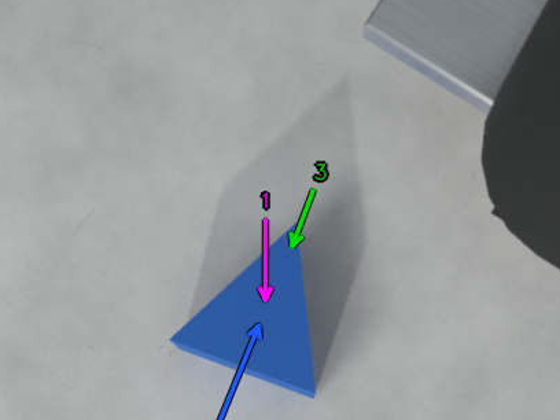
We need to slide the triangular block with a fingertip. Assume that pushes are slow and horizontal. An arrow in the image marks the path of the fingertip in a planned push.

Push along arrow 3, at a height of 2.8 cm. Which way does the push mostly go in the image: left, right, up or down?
down

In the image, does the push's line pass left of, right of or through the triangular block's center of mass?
Through it

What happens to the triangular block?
It slides along with almost no turn.
